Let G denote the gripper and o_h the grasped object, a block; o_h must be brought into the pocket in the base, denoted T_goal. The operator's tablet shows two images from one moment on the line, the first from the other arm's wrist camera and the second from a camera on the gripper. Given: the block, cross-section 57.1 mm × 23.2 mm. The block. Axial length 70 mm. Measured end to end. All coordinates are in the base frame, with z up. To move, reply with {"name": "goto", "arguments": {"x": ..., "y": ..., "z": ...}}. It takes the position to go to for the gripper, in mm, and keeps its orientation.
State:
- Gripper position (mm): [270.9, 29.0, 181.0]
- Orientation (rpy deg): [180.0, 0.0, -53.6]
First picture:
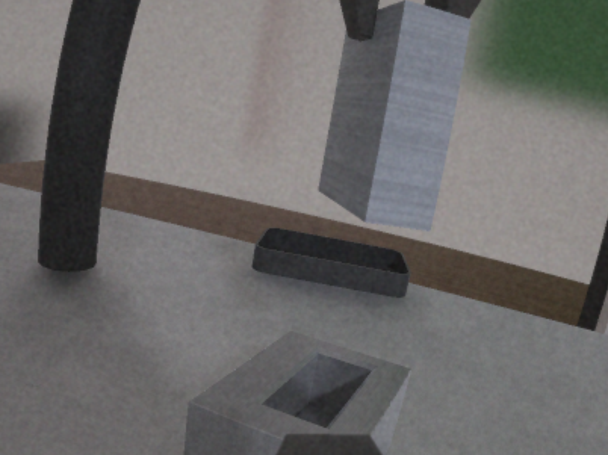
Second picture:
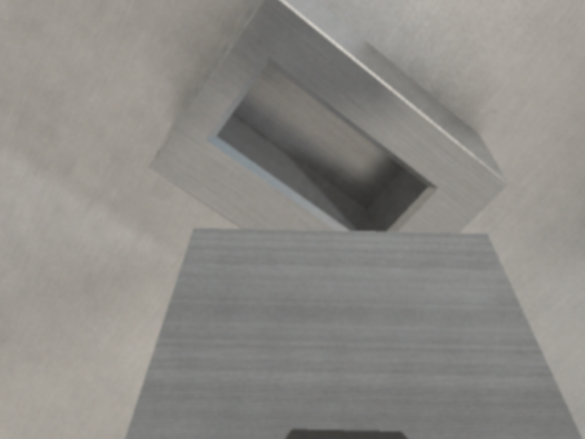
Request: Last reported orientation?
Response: [180.0, 0.0, -53.6]
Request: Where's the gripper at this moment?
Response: [270.9, 29.0, 181.0]
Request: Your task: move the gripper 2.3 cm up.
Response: {"name": "goto", "arguments": {"x": 270.9, "y": 29.0, "z": 204.0}}
